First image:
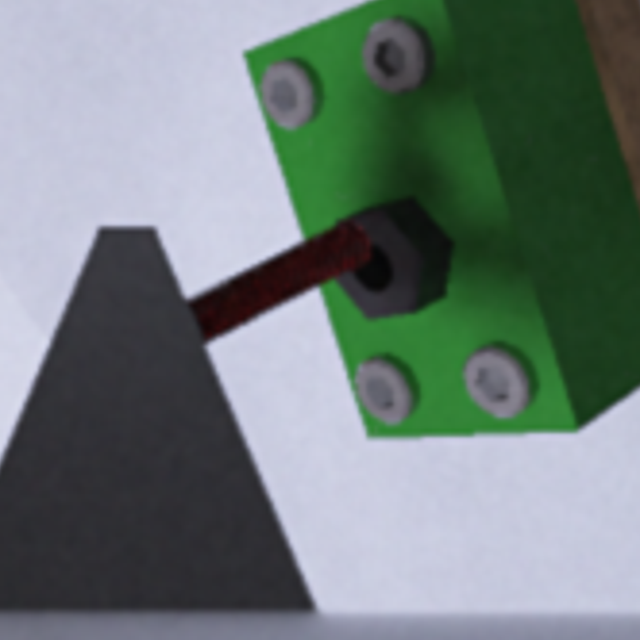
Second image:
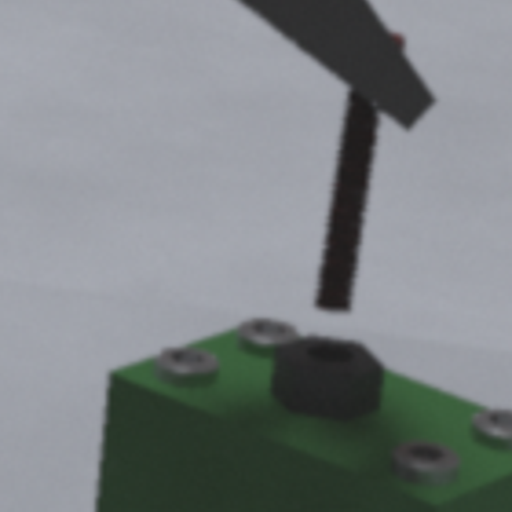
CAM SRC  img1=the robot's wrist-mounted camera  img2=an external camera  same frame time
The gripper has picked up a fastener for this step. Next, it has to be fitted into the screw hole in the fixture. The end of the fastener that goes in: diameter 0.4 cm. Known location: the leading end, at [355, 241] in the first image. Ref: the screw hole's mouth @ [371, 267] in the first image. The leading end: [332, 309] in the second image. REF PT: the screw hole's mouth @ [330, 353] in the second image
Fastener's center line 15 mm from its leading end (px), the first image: [214, 313]
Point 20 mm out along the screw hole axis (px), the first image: [215, 340]
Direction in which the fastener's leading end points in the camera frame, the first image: [0.81, -0.38, 0.46]
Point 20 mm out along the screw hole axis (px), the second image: [352, 164]
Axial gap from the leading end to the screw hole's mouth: 7.3 mm
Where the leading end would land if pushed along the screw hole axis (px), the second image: [323, 378]
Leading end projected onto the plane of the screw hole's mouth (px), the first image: [409, 217]
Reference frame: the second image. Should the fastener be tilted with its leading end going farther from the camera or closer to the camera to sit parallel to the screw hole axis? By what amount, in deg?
Farther, 10 deg
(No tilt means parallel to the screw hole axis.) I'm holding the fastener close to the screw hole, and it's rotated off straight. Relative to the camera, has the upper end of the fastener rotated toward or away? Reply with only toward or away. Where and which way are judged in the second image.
away
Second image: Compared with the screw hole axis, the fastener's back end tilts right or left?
Right
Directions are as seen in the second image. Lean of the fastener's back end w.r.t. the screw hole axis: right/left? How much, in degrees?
Right, 2 deg
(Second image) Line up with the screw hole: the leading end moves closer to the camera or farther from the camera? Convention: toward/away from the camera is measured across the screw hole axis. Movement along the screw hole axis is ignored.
Farther
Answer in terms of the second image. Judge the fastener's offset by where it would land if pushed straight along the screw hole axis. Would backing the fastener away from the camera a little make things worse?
No
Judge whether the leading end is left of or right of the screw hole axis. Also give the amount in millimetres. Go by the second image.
Left, 0.3 mm
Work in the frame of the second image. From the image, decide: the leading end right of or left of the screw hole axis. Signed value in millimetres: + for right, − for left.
-0.3
